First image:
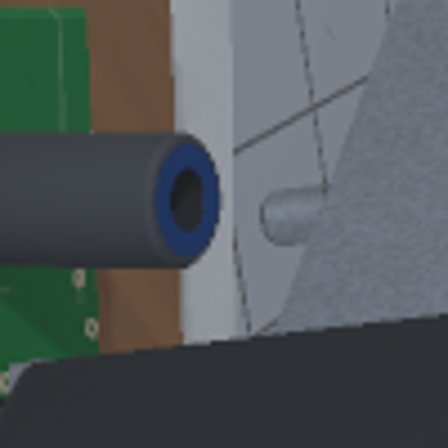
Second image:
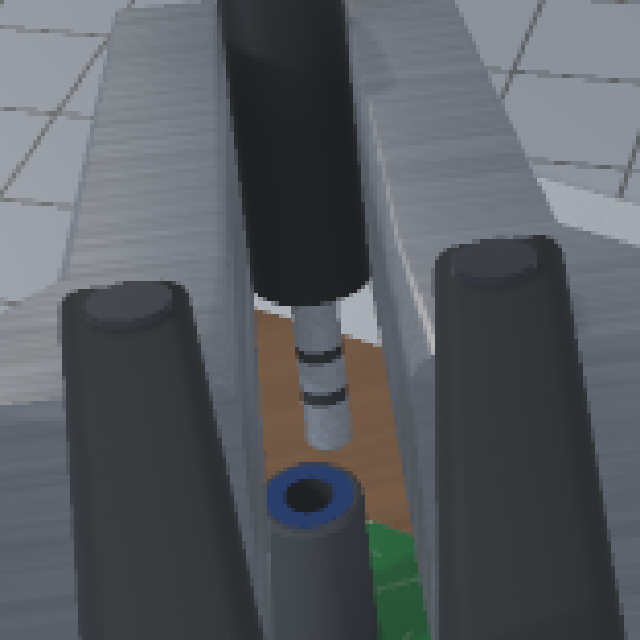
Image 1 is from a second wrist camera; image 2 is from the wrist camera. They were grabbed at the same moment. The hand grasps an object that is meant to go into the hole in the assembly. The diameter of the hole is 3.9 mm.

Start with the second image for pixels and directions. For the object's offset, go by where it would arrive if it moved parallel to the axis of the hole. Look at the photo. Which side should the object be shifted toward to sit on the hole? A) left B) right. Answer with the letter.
A
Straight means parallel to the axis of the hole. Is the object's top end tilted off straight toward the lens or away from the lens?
Away from the lens, 12 degrees.
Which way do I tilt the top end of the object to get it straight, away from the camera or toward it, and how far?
Toward the camera, 12 degrees
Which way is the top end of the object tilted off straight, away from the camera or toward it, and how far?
Away from the camera, 12 degrees
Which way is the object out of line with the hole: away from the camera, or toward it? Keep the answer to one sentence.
It is out of line away from the camera.
